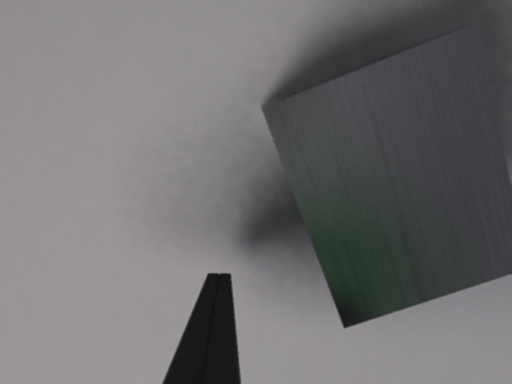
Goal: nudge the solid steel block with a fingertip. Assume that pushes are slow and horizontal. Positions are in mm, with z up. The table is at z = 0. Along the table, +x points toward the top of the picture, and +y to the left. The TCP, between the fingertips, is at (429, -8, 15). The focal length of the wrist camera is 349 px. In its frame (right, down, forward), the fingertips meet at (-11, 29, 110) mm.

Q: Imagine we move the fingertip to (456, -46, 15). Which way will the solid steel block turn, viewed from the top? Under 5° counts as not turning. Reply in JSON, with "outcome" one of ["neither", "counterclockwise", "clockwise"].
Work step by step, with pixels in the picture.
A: The push goes from (220, 283) to (346, 200).
In the picture, it goes mostly right.
The center of mass is at (380, 178).
The push's line passes through the center of mass.
Pushing right, through the center of mass, slides it with almost no turn.
Answer: {"outcome": "neither"}

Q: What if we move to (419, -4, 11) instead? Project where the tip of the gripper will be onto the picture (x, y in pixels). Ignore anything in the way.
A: (211, 303)

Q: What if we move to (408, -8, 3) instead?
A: (225, 315)

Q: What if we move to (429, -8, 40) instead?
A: (210, 336)
